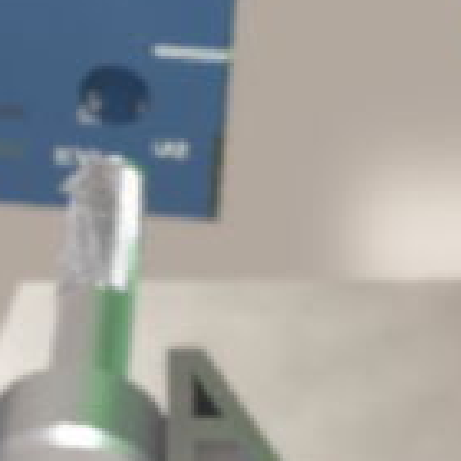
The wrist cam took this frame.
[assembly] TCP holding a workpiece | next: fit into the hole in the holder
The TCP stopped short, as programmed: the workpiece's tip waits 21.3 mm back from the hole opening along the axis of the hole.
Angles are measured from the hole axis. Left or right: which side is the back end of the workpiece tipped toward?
Right
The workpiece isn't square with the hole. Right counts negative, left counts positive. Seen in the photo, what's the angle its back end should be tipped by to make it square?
2.5°
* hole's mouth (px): (114, 95)
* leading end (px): (111, 183)
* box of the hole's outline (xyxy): [79, 65, 149, 124]
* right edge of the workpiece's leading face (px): (146, 190)
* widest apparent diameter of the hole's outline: 71 px
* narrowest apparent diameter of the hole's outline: 59 px
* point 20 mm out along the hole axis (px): (96, 175)
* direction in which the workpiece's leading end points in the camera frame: [0.03, -0.60, 0.80]
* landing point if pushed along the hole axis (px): (129, 97)
